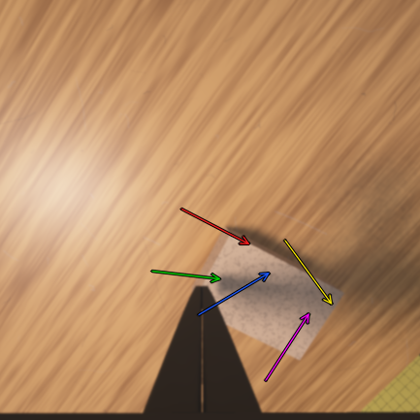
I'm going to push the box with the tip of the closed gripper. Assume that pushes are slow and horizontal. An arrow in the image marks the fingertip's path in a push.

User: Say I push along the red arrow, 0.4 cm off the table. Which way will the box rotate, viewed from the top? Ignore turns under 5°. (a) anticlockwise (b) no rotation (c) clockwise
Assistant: c

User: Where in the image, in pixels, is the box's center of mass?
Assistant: (260, 289)

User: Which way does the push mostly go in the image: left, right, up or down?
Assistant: right

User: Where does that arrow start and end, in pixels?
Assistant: From (181, 208) to (248, 243)
